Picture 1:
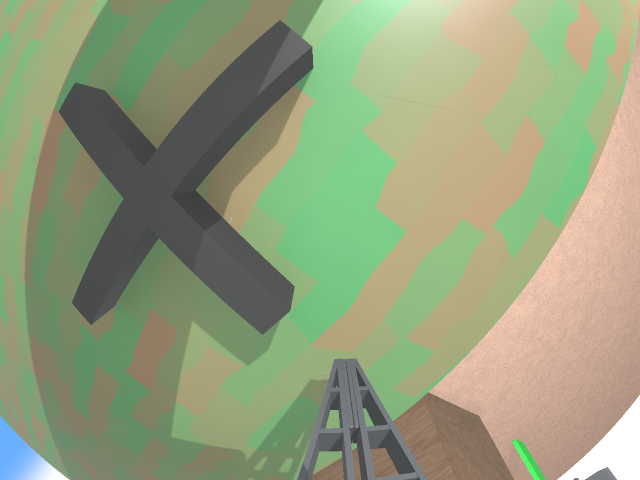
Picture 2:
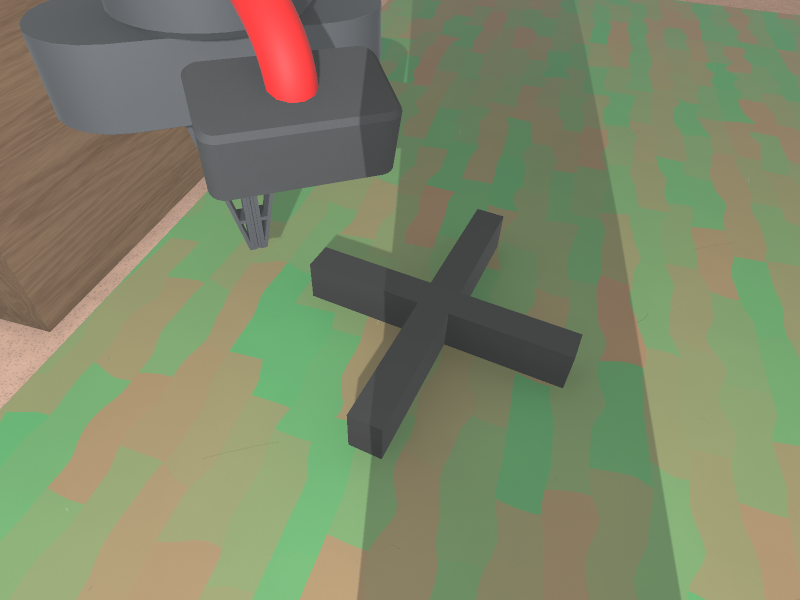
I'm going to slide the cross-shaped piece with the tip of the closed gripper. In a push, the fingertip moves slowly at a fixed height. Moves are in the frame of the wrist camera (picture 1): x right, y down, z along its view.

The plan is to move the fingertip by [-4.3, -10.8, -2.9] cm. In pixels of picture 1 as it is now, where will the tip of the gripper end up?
[216, 61]

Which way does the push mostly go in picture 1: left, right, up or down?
up

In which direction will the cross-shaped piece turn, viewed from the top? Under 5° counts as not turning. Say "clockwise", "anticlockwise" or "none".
anticlockwise

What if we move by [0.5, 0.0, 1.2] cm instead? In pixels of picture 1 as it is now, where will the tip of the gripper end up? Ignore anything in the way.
[353, 355]
